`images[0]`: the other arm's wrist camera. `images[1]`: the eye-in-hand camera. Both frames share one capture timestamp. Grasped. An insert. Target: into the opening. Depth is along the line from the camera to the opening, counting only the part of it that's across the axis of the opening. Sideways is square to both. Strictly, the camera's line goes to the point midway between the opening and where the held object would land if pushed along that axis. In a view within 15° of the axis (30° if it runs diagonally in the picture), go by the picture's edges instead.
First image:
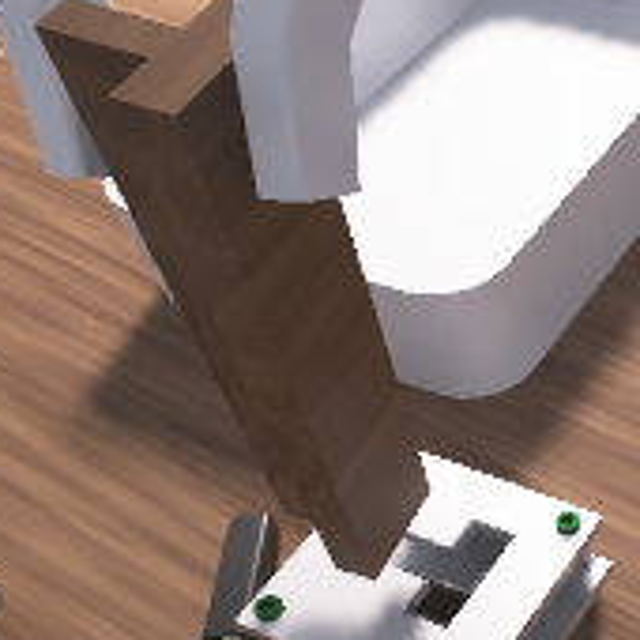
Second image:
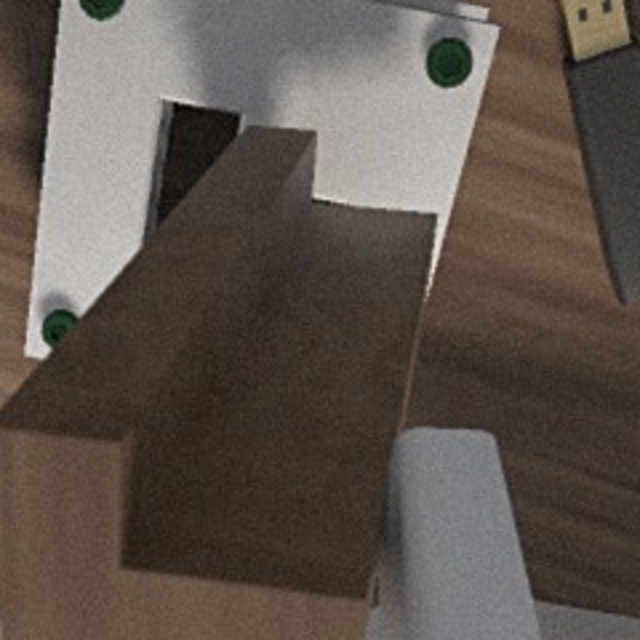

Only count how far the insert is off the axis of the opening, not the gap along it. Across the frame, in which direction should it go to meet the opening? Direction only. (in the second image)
left
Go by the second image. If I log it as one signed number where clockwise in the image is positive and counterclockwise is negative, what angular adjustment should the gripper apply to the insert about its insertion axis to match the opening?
8°
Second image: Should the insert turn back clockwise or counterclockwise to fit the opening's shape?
clockwise
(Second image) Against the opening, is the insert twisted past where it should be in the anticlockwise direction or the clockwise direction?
anticlockwise
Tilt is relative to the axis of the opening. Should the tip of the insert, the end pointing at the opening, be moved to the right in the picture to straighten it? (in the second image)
No
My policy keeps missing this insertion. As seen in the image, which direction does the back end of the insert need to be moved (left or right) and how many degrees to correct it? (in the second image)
Right, 6 degrees
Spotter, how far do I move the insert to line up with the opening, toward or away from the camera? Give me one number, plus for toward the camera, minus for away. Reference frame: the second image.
-4 mm
